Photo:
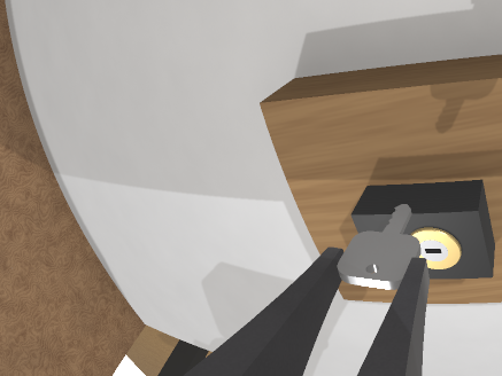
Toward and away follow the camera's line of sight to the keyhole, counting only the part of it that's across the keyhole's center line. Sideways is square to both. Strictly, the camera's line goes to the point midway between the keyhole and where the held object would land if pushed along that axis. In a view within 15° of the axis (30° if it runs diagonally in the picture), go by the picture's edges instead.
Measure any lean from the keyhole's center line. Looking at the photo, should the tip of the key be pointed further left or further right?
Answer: It should be pointed further left.
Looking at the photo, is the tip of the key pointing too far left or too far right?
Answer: It's pointing too far right.
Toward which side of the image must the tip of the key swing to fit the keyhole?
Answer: Left
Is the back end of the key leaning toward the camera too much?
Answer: Yes
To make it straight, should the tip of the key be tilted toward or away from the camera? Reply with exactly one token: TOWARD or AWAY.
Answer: TOWARD
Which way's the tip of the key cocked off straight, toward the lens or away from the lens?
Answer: Away
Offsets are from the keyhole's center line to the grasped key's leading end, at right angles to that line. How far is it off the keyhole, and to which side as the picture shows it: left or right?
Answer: 15 mm to the left
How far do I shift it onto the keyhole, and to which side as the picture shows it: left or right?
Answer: 15 mm to the right
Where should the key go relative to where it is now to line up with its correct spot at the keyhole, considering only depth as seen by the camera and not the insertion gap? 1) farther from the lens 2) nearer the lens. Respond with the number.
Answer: 1
